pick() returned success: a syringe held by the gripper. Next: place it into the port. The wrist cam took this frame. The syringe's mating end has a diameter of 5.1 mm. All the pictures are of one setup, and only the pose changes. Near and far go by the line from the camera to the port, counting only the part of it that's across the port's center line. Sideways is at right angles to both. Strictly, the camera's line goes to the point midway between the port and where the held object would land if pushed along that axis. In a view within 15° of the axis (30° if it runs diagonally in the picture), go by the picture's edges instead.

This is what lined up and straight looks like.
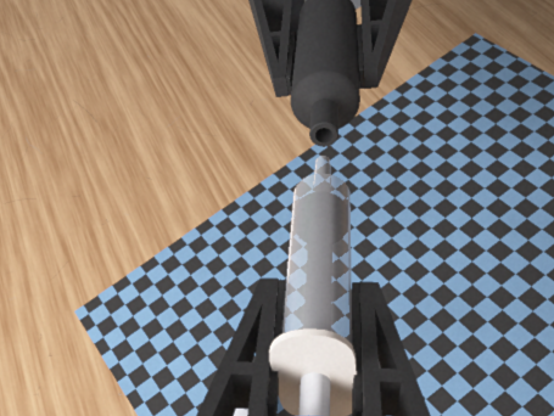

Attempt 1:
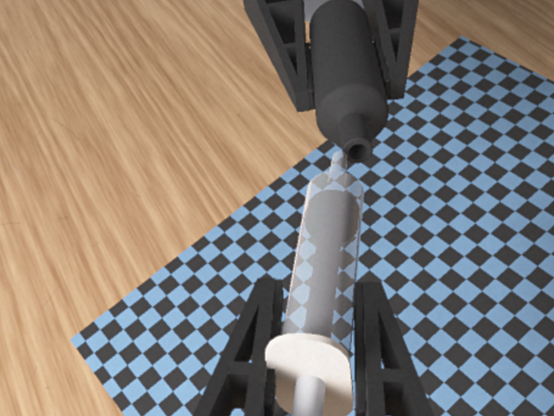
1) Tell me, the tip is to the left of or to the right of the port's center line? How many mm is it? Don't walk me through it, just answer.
Left, 5.2 mm

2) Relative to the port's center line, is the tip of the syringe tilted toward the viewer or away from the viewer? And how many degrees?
Toward, 1°

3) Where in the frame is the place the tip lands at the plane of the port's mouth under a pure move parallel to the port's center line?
(339, 152)

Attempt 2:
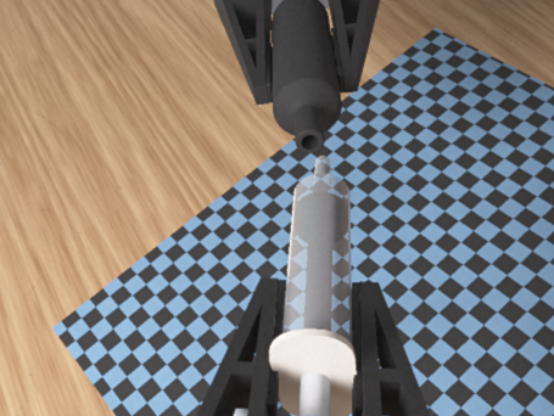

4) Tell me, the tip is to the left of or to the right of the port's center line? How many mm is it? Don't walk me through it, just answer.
Right, 3.3 mm

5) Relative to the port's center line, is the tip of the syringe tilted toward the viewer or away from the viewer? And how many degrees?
Away, 1°

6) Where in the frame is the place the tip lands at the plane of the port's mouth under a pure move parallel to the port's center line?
(320, 137)

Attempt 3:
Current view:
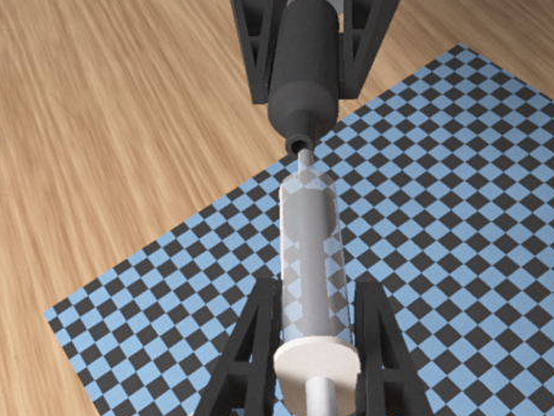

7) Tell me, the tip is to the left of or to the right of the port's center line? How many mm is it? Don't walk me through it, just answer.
Right, 1.7 mm

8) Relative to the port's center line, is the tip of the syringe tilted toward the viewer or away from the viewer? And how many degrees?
Toward, 2°

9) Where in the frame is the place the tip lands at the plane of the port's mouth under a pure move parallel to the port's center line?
(306, 145)

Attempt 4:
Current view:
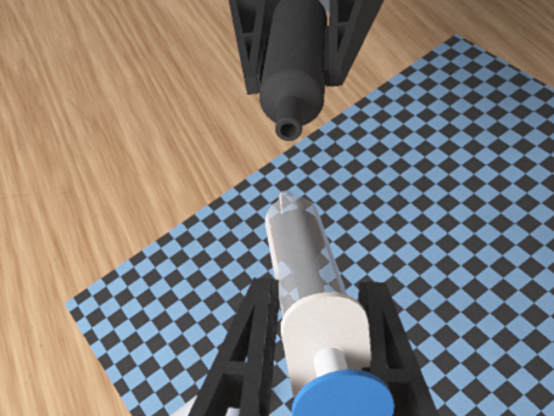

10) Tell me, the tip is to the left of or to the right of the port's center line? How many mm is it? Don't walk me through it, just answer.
Right, 1.3 mm

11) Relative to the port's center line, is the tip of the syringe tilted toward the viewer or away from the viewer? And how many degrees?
Away, 15°

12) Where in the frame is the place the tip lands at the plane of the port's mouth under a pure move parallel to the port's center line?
(290, 146)

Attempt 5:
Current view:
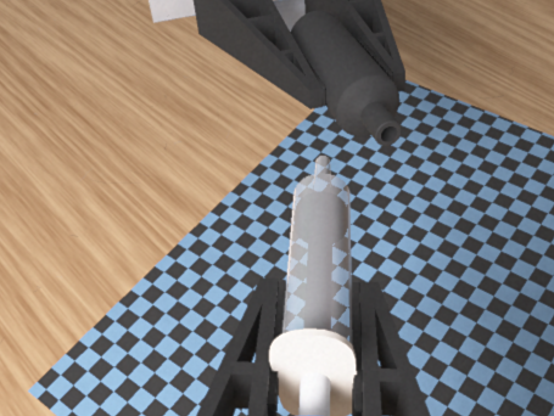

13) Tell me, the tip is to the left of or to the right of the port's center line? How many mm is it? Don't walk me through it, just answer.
Left, 20.5 mm

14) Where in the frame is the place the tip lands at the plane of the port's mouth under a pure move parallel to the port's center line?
(310, 139)

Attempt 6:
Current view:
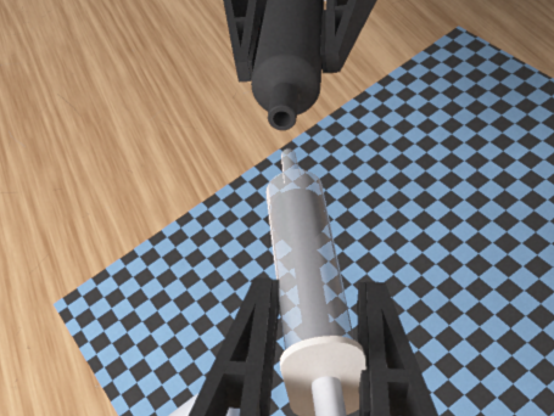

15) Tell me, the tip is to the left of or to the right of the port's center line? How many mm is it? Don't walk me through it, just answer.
Right, 3.0 mm

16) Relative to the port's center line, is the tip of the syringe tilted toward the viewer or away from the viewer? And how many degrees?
Toward, 2°

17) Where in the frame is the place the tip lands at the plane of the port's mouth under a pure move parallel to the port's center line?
(291, 125)
